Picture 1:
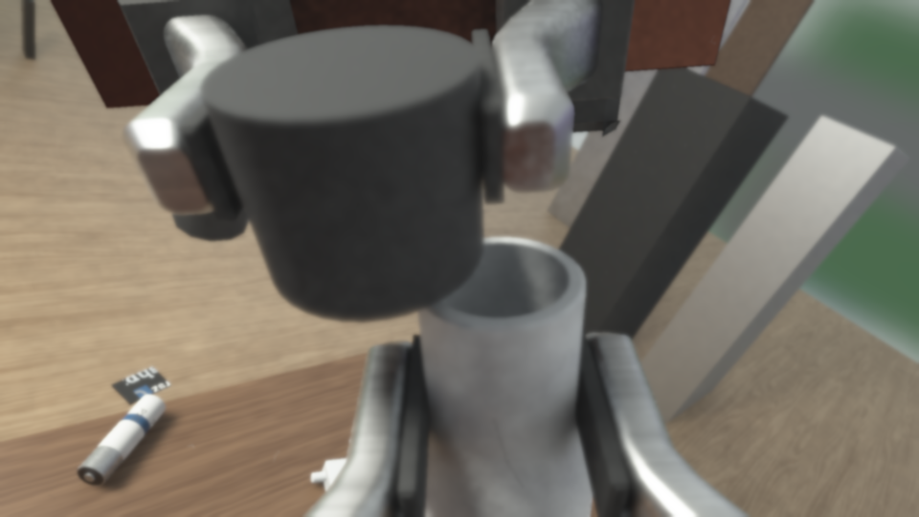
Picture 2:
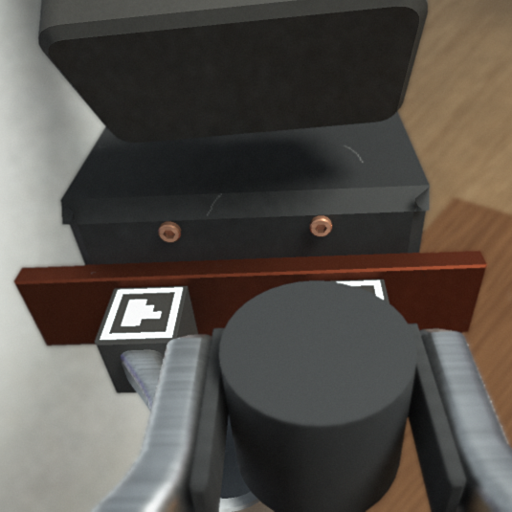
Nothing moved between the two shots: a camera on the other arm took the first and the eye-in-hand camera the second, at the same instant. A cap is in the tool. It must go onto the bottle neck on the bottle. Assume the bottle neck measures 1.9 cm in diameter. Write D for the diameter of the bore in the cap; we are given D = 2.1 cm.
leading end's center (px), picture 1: (378, 247)
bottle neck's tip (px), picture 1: (498, 275)
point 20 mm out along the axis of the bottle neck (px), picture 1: (495, 93)
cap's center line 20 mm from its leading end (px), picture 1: (344, 66)
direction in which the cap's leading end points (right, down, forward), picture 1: [0.05, 0.78, 0.63]
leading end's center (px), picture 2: (317, 441)
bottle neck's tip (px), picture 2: (229, 444)
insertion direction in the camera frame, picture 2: [0.04, 0.72, 0.70]
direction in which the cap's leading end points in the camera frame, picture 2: [0.04, 0.81, 0.58]
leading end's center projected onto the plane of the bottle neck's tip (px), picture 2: (317, 452)
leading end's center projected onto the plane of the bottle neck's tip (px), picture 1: (383, 274)

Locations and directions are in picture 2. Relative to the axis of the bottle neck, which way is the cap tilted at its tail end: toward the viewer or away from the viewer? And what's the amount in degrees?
away, 8°

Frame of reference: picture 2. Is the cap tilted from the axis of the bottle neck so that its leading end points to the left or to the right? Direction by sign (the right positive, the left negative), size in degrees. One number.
-1

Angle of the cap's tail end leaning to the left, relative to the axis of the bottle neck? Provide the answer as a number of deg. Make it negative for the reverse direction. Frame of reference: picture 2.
-1

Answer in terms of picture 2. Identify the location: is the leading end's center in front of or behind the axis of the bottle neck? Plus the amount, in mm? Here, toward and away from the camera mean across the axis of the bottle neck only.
in front, 3 mm

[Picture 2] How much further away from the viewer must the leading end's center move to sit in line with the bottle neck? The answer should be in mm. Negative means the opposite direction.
3
